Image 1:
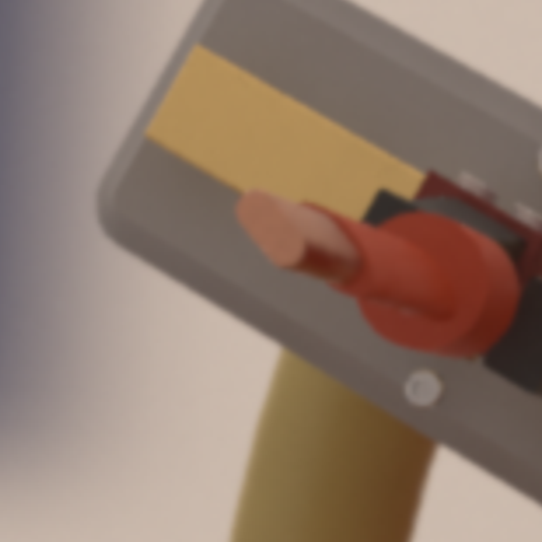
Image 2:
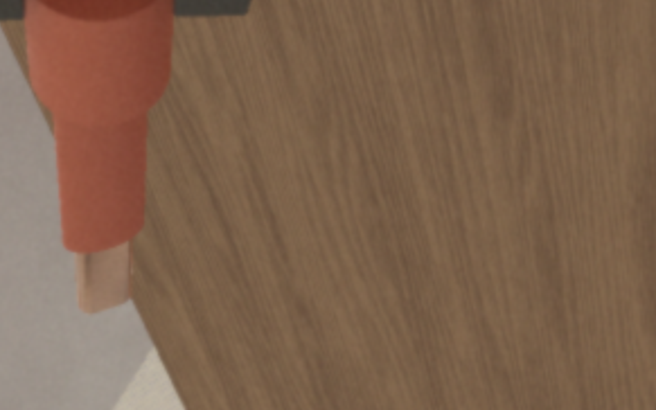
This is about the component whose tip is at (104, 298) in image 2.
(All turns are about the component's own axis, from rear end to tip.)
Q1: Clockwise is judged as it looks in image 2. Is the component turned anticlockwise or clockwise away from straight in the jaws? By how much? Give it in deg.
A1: 19 deg anticlockwise
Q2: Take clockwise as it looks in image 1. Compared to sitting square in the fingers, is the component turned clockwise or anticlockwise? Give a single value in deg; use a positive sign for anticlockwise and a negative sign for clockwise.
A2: -19
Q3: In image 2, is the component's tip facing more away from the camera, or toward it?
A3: Away
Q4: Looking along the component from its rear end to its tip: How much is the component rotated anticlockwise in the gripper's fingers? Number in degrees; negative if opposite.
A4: 19
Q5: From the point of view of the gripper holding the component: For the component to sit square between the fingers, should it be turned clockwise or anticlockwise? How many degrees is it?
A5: 19 deg clockwise
